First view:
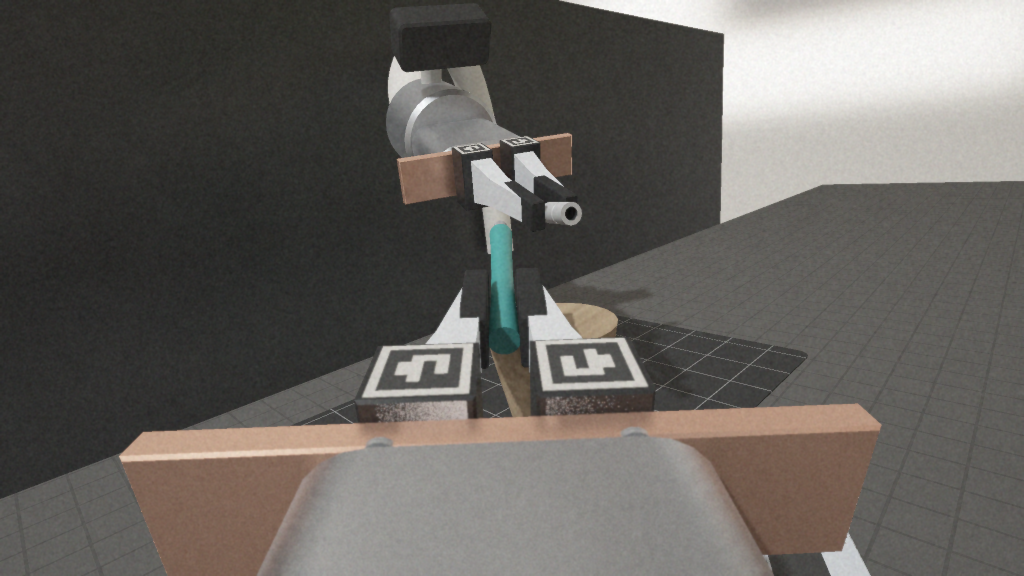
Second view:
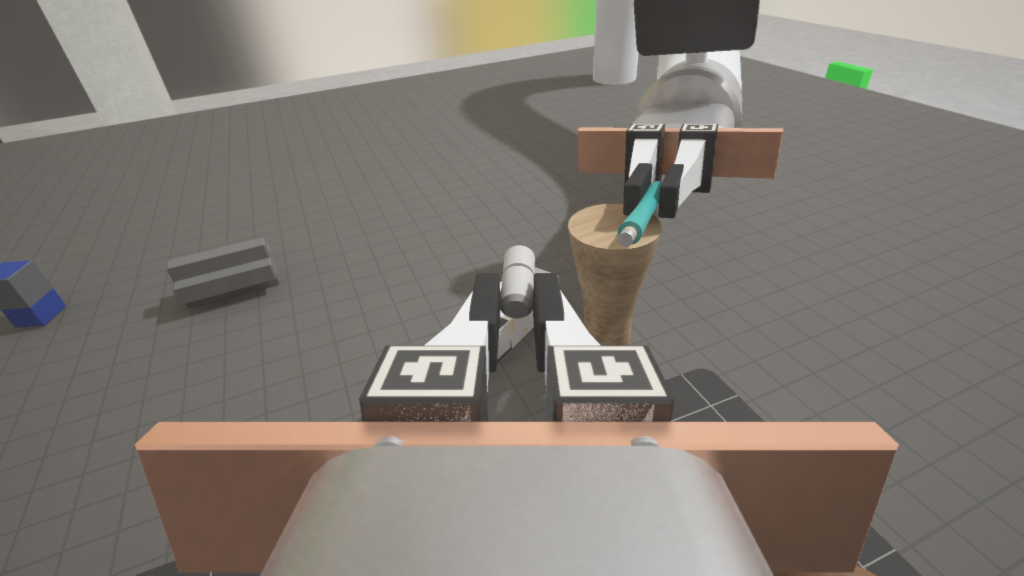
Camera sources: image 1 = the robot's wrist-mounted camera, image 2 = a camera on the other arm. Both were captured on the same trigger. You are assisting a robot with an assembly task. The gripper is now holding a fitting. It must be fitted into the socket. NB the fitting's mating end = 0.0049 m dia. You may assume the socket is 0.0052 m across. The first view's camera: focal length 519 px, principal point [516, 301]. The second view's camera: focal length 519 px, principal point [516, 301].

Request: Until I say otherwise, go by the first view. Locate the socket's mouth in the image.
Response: [571, 213]
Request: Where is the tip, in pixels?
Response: [500, 226]
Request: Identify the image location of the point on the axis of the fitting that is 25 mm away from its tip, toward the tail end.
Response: [501, 253]
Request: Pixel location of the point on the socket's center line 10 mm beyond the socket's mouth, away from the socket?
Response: [582, 214]
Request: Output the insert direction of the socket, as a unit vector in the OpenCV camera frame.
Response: [-0.32, -0.18, 0.93]
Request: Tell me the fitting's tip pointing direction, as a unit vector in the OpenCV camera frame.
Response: [-0.04, -0.49, 0.87]
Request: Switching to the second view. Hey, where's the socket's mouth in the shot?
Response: [519, 257]
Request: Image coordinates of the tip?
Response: [625, 239]
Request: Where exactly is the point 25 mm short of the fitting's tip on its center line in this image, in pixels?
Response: [638, 219]
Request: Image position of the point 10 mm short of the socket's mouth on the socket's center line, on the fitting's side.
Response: [521, 239]
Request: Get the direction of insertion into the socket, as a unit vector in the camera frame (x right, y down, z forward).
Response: [-0.05, 0.66, -0.75]
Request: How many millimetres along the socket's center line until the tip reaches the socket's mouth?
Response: 9 mm
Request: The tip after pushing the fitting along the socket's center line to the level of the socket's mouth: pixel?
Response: [628, 257]
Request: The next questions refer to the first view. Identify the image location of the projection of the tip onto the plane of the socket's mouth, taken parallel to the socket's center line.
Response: [493, 225]
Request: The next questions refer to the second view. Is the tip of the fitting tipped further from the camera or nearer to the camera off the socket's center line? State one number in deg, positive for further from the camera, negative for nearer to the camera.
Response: -18.6
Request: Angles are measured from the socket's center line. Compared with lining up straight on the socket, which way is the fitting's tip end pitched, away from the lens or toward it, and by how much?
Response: Toward the lens, 18.6°
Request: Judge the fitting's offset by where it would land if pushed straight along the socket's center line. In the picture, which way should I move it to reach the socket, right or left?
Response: left
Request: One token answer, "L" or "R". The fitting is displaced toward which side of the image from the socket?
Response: R
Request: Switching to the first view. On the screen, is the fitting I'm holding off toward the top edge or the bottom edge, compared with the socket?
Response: bottom
